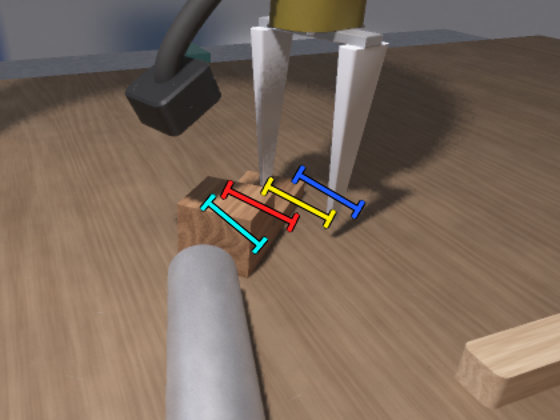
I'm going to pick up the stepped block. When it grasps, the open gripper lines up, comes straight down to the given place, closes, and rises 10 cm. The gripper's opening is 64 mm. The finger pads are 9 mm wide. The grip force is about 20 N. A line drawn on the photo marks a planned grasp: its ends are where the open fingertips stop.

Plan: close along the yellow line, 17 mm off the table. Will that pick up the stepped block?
No
